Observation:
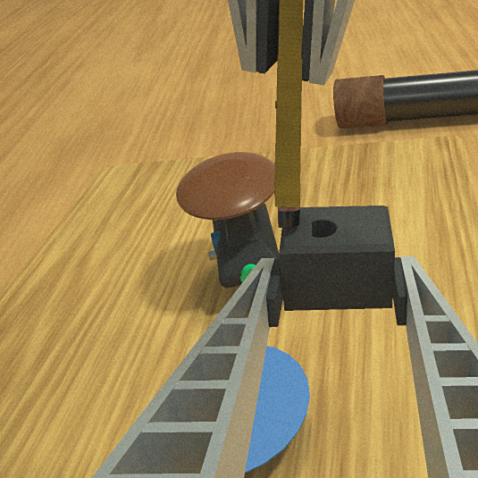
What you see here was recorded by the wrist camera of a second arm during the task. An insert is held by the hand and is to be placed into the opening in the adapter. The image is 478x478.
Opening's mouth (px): (321, 227)
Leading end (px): (285, 224)
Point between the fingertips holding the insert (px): (288, 71)
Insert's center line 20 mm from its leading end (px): (287, 124)
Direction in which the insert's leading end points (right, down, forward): [-0.05, 0.96, 0.29]
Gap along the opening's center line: 1.2 mm
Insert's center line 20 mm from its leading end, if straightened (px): (278, 133)
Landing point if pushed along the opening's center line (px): (286, 229)
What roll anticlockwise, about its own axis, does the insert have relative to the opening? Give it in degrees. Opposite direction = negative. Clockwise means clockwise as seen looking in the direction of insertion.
6
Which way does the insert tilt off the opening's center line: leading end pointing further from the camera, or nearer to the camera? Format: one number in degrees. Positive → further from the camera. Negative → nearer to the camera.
-18
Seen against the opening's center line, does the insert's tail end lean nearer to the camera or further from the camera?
Further
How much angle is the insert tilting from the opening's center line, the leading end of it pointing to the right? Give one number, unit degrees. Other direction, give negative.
-5
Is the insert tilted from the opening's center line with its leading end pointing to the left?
Yes
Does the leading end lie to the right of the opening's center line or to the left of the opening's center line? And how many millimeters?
7.0 mm left
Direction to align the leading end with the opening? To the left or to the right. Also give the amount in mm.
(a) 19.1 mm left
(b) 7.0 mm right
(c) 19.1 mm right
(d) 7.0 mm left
b
